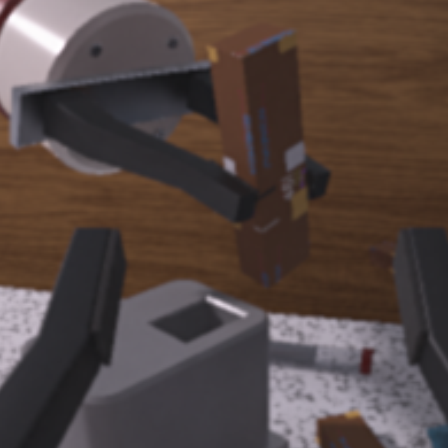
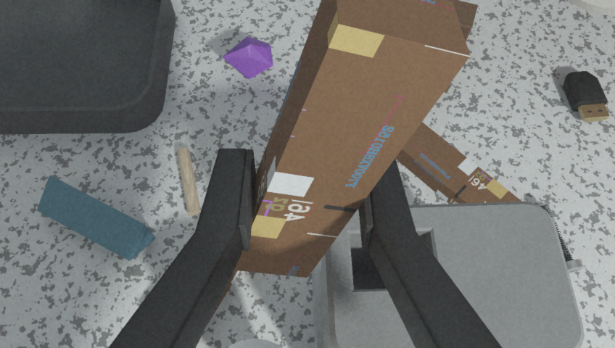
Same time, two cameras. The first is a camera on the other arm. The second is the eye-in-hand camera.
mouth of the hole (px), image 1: (197, 318)
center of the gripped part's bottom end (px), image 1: (275, 264)
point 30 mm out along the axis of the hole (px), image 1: (194, 226)
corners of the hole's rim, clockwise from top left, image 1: (150, 323), (207, 298), (244, 314), (186, 341)
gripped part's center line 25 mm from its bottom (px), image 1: (269, 204)
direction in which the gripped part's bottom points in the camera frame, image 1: [0.09, 0.74, 0.66]
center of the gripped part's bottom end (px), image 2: (271, 252)
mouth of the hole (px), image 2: (393, 258)
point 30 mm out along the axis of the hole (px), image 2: (413, 222)
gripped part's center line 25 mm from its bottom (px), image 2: (296, 205)
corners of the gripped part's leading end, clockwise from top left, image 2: (235, 227), (306, 235), (307, 277), (233, 270)
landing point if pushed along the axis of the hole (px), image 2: (273, 260)
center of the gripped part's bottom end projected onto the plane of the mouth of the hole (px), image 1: (275, 285)
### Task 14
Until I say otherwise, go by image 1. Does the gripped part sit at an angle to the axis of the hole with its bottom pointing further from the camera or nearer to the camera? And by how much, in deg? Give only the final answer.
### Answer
18.7 degrees further
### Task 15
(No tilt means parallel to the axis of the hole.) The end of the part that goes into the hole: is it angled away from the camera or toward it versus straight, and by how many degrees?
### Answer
Away from the camera, 18.7°
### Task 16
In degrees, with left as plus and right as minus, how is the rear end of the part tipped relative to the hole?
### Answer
+5.9°
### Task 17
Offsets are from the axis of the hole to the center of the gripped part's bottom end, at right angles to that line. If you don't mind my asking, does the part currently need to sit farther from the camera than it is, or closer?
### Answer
closer
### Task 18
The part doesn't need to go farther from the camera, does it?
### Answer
No, it doesn't.
